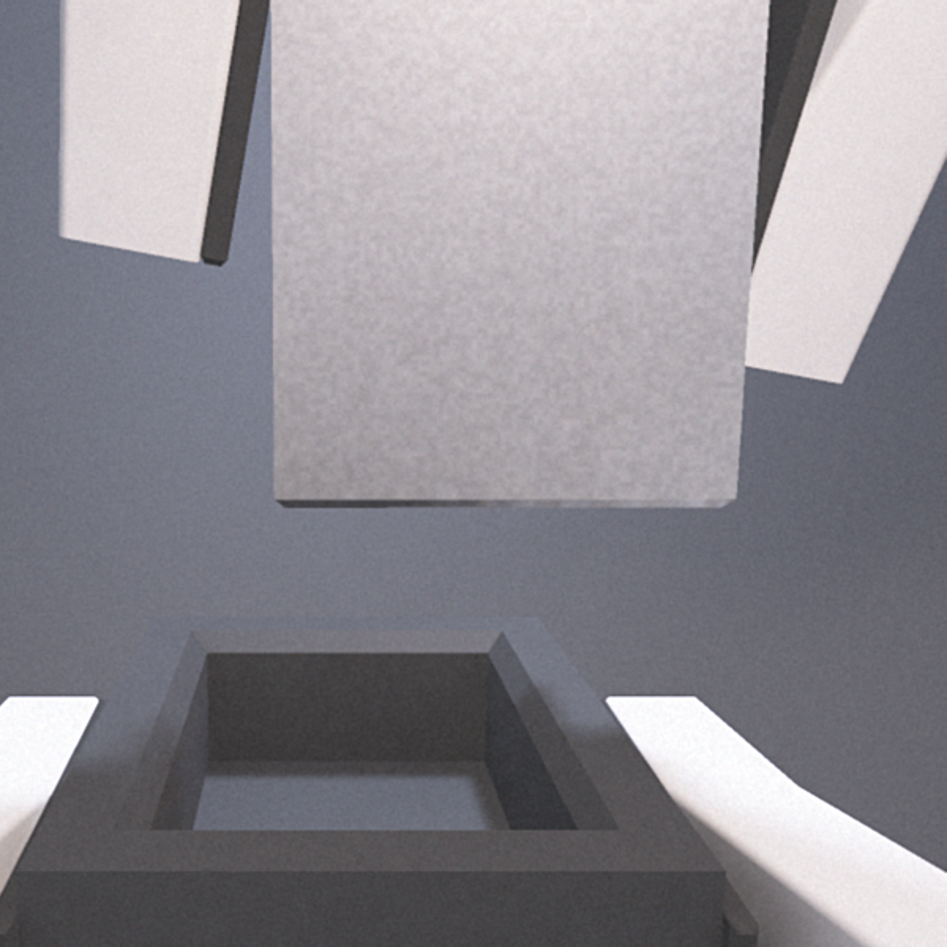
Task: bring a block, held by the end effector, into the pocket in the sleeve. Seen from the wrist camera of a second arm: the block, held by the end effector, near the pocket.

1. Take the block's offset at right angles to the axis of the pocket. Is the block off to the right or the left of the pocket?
It's off to the right.
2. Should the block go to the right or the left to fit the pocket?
It should go to the left.
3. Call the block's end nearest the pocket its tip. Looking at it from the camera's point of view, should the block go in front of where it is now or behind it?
behind
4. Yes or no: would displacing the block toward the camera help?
No
